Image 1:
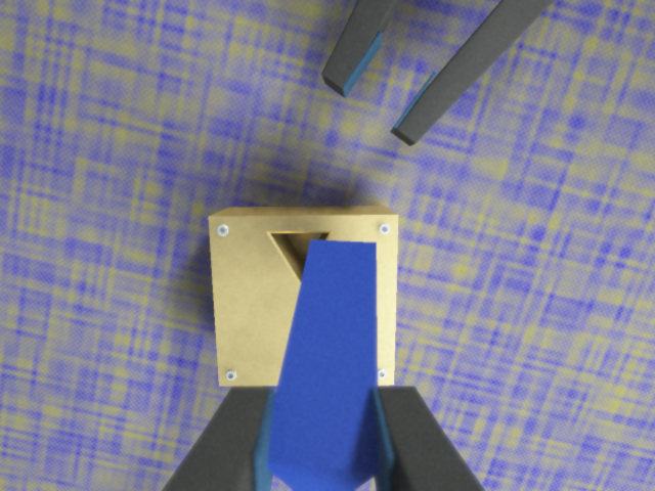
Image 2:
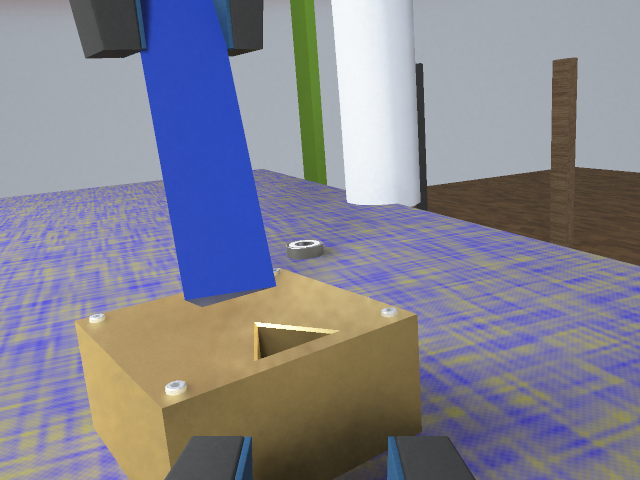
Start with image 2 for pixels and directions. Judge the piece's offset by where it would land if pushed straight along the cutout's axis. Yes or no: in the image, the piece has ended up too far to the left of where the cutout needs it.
Yes

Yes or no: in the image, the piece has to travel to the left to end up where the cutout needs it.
No

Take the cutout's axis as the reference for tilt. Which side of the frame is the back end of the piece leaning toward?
Left

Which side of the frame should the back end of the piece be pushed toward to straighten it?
Right

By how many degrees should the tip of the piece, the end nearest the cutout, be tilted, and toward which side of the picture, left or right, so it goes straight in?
5° to the left

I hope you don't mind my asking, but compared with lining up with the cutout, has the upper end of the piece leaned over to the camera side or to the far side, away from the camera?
Far side

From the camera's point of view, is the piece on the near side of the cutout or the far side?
The near side.

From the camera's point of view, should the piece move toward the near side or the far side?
Toward the far side.

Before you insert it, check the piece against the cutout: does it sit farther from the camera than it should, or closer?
Closer
